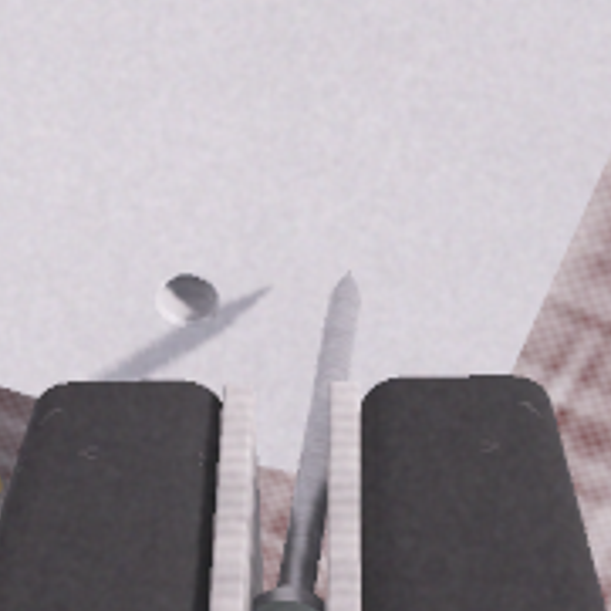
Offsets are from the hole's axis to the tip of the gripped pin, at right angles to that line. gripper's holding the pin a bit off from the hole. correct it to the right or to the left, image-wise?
to the left
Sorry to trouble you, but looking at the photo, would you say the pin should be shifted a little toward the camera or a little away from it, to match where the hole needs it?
away
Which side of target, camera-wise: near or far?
Near.
